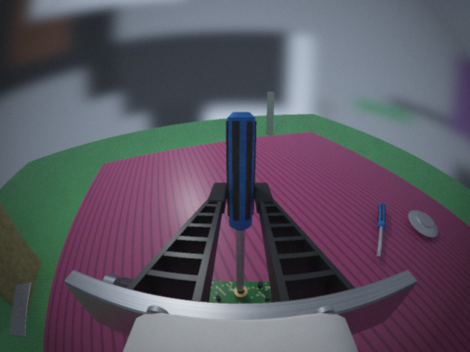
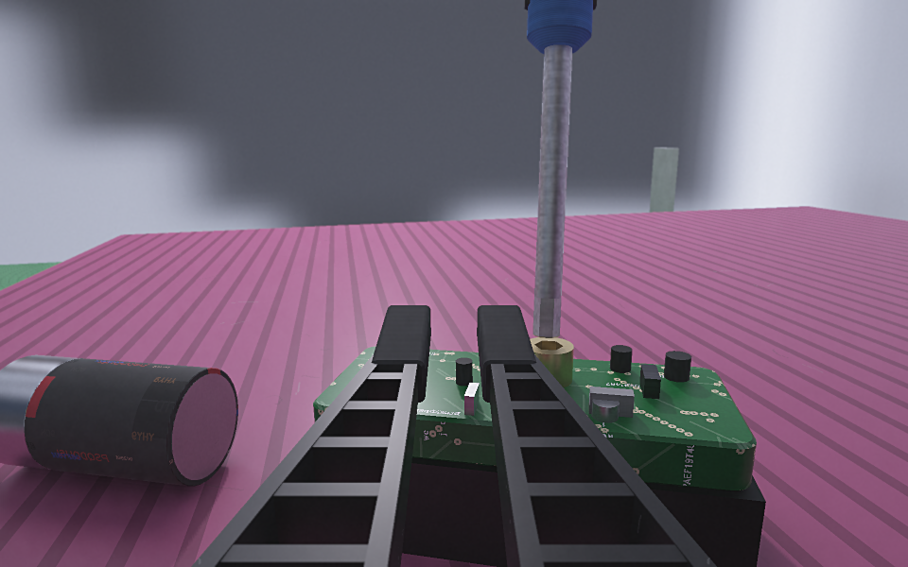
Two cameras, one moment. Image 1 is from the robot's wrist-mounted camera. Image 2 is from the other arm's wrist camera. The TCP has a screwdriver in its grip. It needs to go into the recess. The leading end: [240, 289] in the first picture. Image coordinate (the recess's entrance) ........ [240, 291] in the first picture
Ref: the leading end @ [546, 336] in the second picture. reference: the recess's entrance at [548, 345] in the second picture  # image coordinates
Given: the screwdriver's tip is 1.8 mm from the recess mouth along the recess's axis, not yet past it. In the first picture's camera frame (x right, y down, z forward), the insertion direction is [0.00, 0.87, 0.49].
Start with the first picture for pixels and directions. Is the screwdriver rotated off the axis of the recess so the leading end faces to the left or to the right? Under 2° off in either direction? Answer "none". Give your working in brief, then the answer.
Leading end at [240, 289]
50 mm back along its center line: [240, 249]
If it were straight, that would be at [239, 259]
The difference has a component of 0.5 px to the right
At about 1.39 px/mm, that's 0.5 / 1.39 = 0.4 mm
Its rear end leans asin(0.4 / 50) = 0° that way
Final answer: none

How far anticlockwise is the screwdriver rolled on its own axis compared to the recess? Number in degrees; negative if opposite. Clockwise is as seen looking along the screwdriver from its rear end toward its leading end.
1

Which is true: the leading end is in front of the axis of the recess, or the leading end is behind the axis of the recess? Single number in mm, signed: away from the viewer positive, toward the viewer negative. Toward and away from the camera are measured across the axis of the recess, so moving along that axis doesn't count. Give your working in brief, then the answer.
The first picture: leading end at [240, 289], recess at [240, 291]
The second picture: leading end at [546, 336], recess at [548, 345]
Let g be the gap along the axis, d the offset away from the first picture's camera, and s the offset to the right in the first picture
s ≈ -0.7 mm
In the first picture it looks 2.0 mm out along the axis: 0.42 g + 0.91 d = 2.0
In the second picture it looks 2.2 mm out along the axis: 0.94 g + 0.35 d - 0.01 s = 2.2
Solving: g = 1.8 mm, d = 1.4 mm
Final answer: 1.4

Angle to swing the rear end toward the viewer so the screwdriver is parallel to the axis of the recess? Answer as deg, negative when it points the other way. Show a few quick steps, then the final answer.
If it were straight, the screwdriver would be seen about 25° from end-on
It's seen about 37° from end-on
Its rear end leans 37 - 25 = 12° away from the viewer, so its leading end points toward the viewer
Final answer: 12
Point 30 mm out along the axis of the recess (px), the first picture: [240, 275]
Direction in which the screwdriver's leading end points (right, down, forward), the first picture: [-0.01, 0.95, 0.32]
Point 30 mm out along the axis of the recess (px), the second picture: [552, 227]
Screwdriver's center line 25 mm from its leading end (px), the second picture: [550, 237]
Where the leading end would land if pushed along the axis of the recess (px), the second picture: [545, 343]
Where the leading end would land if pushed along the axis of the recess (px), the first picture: [240, 289]

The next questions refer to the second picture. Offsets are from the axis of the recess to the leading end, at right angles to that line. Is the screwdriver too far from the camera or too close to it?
Too far from the camera, by 1.3 mm.

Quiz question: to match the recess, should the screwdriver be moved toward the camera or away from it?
Toward it
